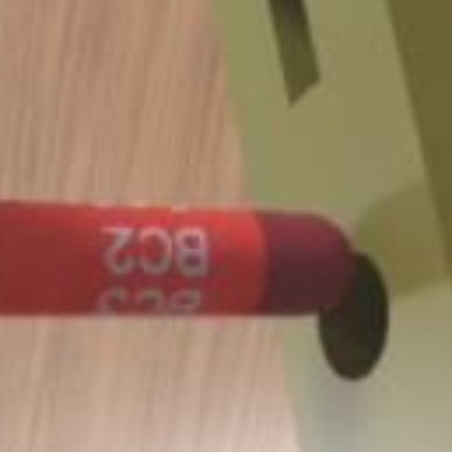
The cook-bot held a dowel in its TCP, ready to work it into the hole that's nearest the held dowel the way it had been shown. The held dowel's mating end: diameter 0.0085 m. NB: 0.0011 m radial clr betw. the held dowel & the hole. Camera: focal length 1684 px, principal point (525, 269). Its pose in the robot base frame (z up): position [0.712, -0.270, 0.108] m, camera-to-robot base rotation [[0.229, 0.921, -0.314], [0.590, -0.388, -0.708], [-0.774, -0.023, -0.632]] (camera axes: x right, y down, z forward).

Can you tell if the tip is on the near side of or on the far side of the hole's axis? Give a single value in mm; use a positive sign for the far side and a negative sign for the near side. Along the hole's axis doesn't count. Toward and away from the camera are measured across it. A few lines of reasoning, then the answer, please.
Tip at (346, 265), hole at (352, 316)
Gap along the axis ≈ 0.2 mm
Pushed straight in, it lands at (348, 265)
Its miss has a component of 4.9 px to the far side
Scale that way ≈ 6.71 px/mm
Offset = 4.9 / 6.71 = 0.7 mm
=> 0.7
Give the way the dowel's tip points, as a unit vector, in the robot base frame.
[0.01, 0.05, -1.00]
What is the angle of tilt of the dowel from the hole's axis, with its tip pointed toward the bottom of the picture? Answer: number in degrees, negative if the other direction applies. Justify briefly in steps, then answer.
Tip at (346, 265)
20 mm back along its center line: (116, 260)
If it were straight, that would be at (121, 258)
The difference has a component of 2.0 px toward the bottom of the picture
At about 13.32 px/mm, that's 2.0 / 13.32 = 0.2 mm
Its rear end leans asin(0.2 / 20) = 1° that way, so its tip points toward the top of the picture
=> -1
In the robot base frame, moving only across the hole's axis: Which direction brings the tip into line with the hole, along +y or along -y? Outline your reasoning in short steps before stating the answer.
Move toward the bottom of the picture ≈ 4.2 mm, along [0.92, -0.39, 0.00]
Move to the far side ≈ -0.7 mm, along [-0.39, -0.92, 0.00]
y: 4.2 × -0.39 + -0.7 × -0.92 = -1.0 mm
=> -y
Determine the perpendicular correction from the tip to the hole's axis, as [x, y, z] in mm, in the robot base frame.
[4.1, -1.0, 0.0]
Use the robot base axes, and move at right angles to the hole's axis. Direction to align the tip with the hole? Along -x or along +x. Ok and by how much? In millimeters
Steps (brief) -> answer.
Move toward the bottom of the picture ≈ 4.2 mm, along [0.92, -0.39, 0.00]
Move to the far side ≈ -0.7 mm, along [-0.39, -0.92, 0.00]
x: 4.2 × 0.92 + -0.7 × -0.39 = 4.1 mm
=> +x, 4.1 mm
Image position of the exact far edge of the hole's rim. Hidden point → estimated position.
(317, 314)
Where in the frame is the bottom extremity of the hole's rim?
(351, 381)
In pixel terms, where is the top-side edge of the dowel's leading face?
(346, 241)
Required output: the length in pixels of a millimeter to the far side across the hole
6.7
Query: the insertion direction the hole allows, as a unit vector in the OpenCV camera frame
[0.77, 0.02, 0.63]
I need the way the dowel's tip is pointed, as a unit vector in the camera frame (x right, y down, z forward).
[0.80, 0.02, 0.59]
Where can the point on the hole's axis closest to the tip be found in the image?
(350, 316)
